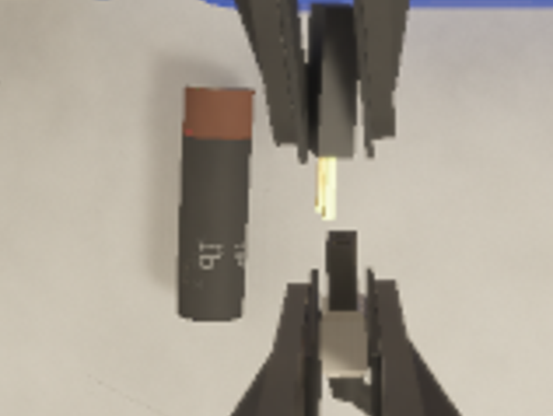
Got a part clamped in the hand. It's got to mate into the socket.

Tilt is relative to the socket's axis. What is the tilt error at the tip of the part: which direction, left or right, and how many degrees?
Left, 5°
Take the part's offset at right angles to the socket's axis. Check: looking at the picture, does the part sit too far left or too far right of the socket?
Too far left
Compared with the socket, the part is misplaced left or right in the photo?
Left
